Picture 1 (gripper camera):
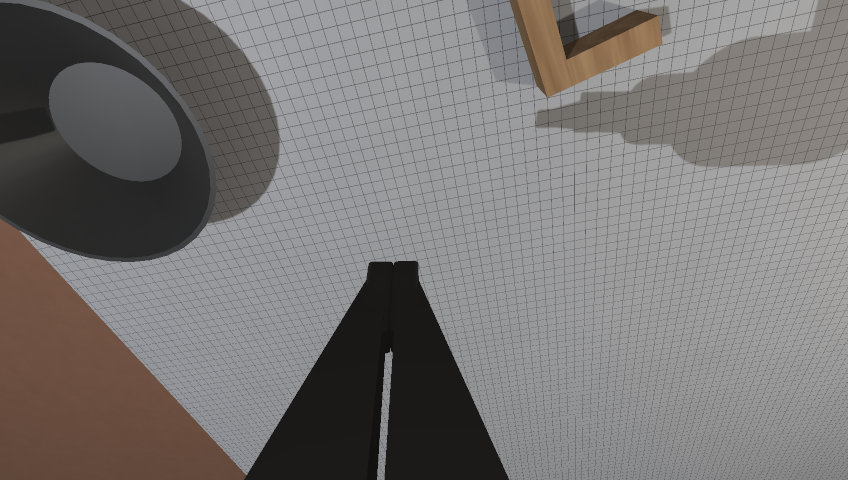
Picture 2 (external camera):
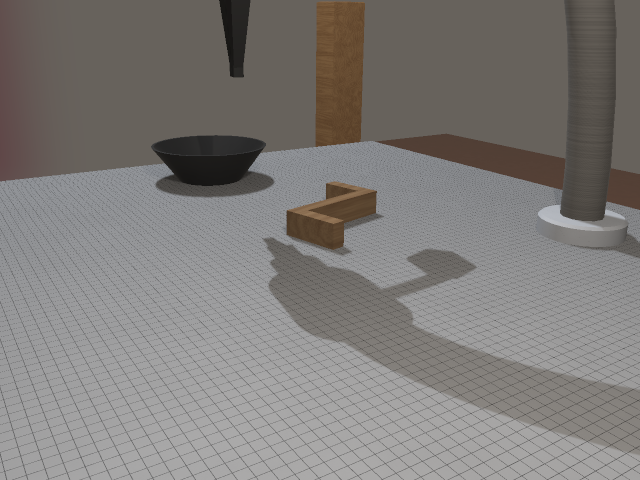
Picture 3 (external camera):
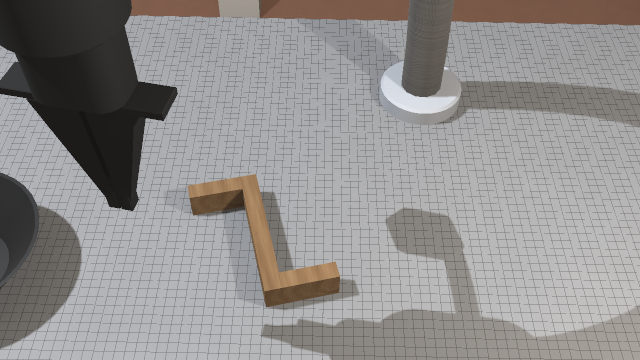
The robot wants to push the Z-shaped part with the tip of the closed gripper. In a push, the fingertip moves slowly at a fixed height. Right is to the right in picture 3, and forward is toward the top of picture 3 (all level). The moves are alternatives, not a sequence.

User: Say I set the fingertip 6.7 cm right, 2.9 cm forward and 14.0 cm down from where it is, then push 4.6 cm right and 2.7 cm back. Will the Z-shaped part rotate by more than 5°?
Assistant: Yes.

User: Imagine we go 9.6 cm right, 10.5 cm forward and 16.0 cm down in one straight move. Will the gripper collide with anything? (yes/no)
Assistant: yes

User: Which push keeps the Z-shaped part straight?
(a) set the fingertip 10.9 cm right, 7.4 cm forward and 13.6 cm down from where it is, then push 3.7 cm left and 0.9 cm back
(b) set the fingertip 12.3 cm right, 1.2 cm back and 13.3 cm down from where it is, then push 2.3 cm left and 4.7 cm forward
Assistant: (b)

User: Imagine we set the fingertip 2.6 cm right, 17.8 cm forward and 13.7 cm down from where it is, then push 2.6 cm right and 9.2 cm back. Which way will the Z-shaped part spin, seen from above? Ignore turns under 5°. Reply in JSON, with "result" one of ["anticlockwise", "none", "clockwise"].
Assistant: {"result": "anticlockwise"}

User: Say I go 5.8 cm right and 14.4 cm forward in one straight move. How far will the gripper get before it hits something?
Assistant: All the way

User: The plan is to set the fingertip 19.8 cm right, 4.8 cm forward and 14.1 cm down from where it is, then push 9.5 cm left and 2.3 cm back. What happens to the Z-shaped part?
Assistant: It slides, and turns clockwise by about 25° (seen from above).

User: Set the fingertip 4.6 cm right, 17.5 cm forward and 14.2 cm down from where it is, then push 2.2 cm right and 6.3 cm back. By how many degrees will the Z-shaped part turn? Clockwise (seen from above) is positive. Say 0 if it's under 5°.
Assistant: 0

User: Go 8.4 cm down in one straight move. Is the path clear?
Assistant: Yes.

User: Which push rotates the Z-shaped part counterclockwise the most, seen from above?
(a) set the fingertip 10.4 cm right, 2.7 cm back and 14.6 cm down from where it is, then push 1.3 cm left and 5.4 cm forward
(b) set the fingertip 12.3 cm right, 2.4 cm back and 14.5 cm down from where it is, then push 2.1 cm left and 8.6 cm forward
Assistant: (b)

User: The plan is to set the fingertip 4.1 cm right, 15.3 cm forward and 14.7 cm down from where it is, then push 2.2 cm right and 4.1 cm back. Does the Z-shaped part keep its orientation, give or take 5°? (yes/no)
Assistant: yes

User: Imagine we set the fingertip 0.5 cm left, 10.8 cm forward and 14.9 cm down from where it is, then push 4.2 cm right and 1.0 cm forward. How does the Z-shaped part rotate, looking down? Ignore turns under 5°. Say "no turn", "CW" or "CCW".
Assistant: CW

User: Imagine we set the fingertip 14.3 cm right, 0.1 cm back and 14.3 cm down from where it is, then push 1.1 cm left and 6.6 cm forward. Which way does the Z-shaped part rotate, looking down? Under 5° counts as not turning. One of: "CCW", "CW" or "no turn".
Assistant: CCW

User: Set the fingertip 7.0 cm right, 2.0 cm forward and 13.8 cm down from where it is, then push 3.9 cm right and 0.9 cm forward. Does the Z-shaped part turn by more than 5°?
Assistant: Yes.

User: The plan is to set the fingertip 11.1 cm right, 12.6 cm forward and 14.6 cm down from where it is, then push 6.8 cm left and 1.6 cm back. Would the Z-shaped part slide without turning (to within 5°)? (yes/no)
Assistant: no
